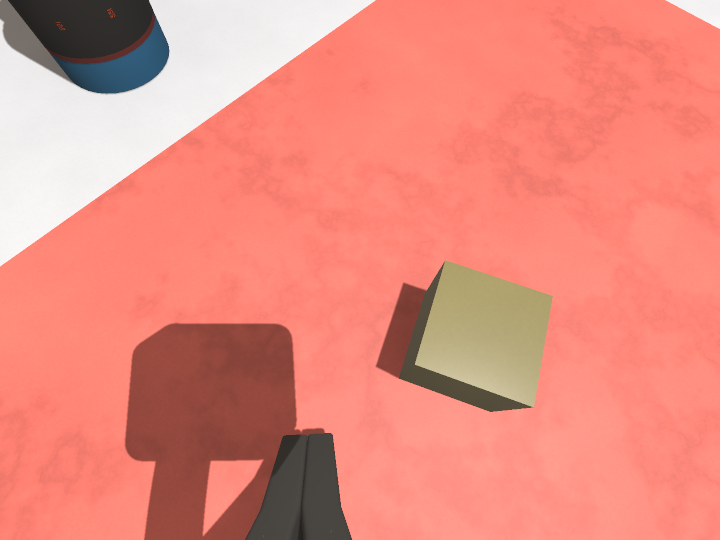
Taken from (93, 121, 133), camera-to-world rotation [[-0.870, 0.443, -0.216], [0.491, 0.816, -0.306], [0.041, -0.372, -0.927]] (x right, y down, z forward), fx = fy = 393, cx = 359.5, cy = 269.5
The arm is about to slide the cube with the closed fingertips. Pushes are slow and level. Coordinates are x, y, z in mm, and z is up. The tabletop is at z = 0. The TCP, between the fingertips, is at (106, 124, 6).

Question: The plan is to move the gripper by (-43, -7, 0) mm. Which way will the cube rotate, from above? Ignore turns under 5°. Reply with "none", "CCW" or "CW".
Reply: CW

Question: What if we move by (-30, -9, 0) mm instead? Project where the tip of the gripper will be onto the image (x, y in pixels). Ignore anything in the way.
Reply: (383, 382)
